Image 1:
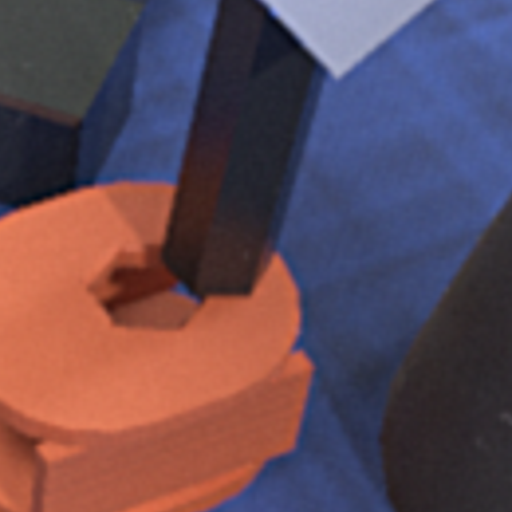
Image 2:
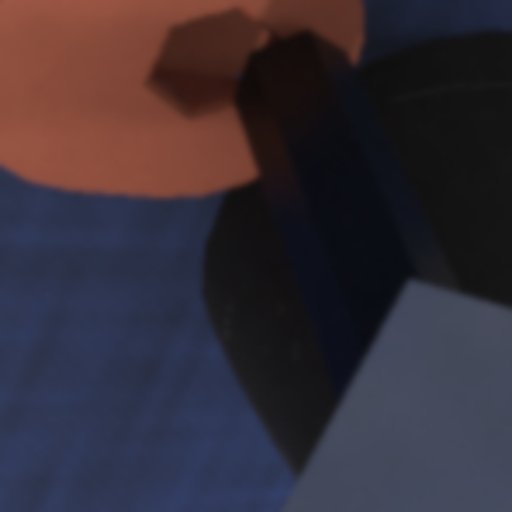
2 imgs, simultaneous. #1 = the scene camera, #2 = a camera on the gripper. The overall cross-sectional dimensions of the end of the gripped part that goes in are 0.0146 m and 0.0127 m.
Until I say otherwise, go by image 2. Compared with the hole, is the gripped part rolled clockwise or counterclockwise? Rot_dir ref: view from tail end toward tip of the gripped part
counterclockwise
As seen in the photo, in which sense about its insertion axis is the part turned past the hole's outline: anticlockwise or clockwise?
anticlockwise
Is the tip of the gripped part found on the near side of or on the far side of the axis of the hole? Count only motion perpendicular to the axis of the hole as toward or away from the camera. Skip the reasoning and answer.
far side
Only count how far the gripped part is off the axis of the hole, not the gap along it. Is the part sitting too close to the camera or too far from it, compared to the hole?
Too far
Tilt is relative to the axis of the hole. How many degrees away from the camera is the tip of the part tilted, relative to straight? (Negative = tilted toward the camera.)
-3.0°
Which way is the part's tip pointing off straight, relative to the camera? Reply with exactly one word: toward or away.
toward
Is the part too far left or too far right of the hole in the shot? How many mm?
Right, 7.6 mm
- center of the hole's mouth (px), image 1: [147, 286]
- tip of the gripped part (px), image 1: [215, 260]
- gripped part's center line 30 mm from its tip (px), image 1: [262, 81]
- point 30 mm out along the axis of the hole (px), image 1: [174, 105]
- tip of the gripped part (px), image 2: [291, 76]
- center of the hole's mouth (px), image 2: [215, 62]
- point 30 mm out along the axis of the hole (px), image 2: [274, 246]
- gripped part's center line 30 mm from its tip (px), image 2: [368, 263]
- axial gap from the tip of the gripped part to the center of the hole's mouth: 0.5 mm
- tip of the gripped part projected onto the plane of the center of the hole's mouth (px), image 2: [290, 73]
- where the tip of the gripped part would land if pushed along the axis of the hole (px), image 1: [215, 263]
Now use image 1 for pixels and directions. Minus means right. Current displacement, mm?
-7.9 mm
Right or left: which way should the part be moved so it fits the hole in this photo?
left
